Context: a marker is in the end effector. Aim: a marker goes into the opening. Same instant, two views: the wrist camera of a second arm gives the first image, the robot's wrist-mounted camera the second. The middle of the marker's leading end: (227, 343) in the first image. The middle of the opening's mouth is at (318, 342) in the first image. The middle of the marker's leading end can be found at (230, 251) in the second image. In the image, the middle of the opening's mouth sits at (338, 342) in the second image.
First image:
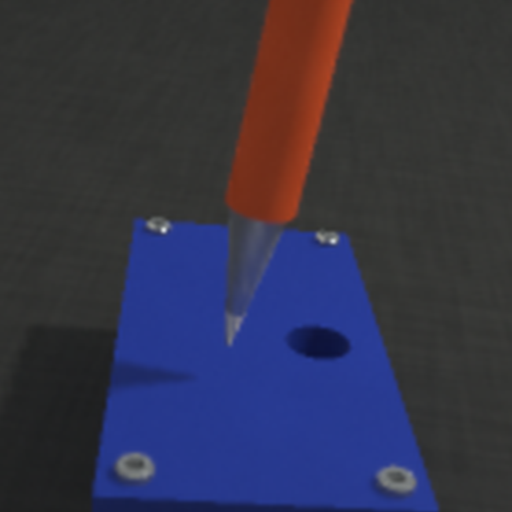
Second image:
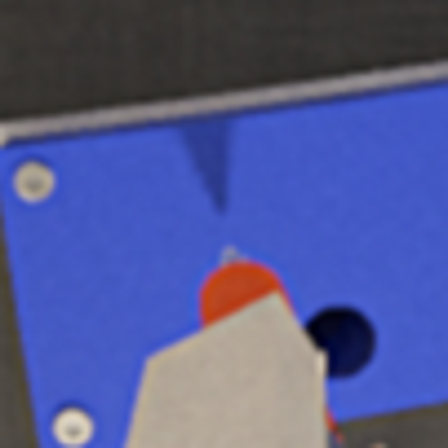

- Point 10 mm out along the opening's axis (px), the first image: (325, 295)
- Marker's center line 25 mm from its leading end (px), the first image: (259, 212)
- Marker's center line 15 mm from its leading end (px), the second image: (236, 279)
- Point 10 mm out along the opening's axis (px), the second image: (348, 356)
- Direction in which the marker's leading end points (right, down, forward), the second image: [-0.09, 0.01, 1.00]
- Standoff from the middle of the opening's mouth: 7.1 mm
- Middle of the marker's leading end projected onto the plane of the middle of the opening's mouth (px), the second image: (226, 245)
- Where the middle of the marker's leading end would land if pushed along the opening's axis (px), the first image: (223, 379)
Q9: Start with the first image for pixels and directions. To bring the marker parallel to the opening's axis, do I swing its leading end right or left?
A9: Right
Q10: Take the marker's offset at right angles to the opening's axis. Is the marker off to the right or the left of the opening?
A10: It's off to the left.
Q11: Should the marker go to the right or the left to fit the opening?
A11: It should go to the right.
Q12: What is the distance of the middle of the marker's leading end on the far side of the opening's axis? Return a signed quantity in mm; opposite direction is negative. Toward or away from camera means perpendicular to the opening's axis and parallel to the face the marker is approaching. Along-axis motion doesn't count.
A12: -17.2
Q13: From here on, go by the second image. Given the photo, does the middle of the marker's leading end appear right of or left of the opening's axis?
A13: Left
